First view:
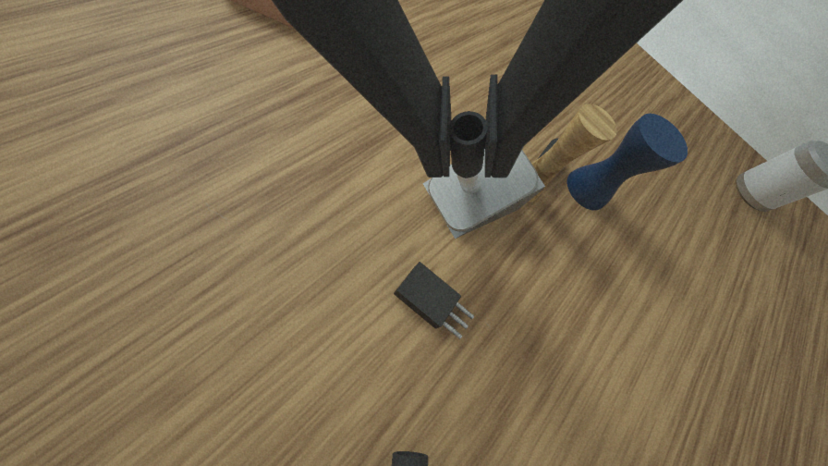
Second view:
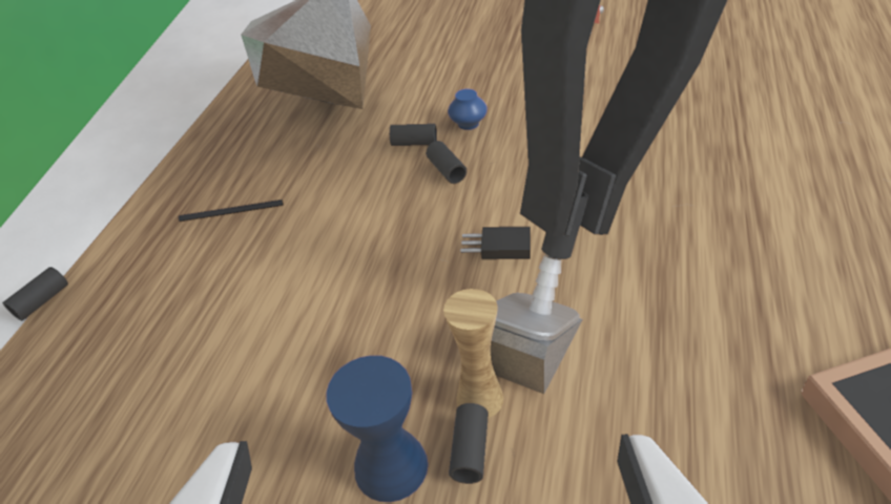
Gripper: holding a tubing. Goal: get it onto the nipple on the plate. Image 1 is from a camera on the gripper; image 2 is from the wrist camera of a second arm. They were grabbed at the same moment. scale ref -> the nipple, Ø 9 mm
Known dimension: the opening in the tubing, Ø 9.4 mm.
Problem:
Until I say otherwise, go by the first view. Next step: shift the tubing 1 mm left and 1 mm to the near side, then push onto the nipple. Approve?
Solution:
Not yet. Tilt the tubing's back end 7.1° left and 6.7° to the near side, pivoting on its leading end. Then make that move, and push it straight on.
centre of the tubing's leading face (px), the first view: (467, 163)
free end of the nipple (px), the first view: (466, 169)
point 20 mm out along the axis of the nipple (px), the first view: (461, 152)
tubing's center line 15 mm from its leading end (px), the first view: (467, 144)
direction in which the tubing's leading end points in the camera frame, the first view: [0.13, 0.26, 0.96]
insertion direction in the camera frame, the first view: [0.23, 0.12, 0.97]
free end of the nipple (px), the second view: (552, 257)
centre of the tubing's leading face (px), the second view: (556, 252)
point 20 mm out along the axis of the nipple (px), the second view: (564, 208)
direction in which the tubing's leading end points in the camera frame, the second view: [-0.19, 0.90, 0.39]
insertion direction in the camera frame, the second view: [-0.19, 0.95, 0.23]
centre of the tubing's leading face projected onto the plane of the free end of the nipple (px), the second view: (554, 258)
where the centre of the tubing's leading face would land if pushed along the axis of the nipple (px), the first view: (467, 165)
